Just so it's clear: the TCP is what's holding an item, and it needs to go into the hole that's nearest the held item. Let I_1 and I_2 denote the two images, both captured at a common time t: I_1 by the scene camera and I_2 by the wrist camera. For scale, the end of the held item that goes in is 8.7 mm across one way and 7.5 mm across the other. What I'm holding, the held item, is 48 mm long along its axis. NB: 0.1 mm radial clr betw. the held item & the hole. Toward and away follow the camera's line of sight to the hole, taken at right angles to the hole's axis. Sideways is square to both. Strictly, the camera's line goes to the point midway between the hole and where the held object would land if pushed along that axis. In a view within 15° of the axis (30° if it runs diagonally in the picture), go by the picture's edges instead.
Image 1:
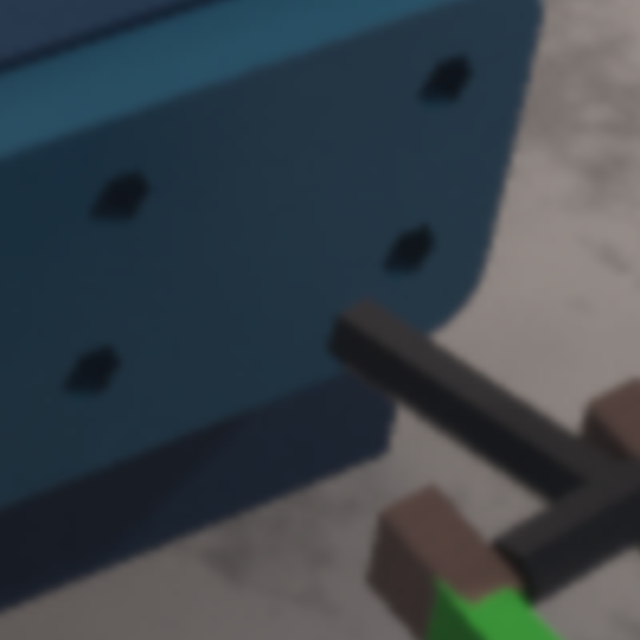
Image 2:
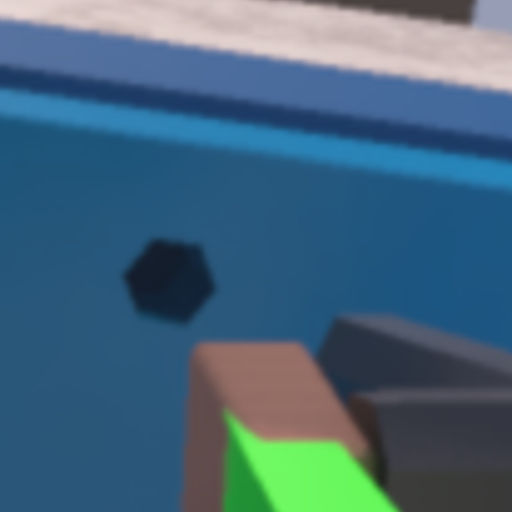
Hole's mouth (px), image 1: (120, 200)
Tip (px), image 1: (352, 330)
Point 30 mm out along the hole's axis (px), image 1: (277, 348)
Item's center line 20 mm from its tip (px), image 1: (469, 409)
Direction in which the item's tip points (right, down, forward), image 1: [-0.58, -0.41, 0.70]
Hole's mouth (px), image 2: (169, 282)
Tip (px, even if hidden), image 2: (362, 363)
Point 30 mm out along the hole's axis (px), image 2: (262, 384)
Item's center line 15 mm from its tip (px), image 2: (433, 390)
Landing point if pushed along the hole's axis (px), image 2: (239, 246)
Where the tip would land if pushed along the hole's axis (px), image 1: (164, 157)
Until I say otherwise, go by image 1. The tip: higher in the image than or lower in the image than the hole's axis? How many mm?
7.1 mm higher
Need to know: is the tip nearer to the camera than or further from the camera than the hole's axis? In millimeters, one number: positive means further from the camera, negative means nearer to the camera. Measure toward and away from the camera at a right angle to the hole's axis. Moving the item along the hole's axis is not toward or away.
0.6
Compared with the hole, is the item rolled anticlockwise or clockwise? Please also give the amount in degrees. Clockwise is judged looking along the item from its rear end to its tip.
9° anticlockwise
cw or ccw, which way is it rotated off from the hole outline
ccw
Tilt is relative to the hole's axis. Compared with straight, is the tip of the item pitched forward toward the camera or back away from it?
The tip is pitched back away from the camera.
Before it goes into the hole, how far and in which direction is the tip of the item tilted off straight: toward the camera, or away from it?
8° away from the camera
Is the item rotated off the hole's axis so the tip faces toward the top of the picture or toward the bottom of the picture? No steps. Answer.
Down
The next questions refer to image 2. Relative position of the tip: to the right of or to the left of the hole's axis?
Right
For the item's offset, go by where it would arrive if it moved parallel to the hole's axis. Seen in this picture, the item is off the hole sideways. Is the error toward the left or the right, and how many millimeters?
Toward the right, 6.3 mm
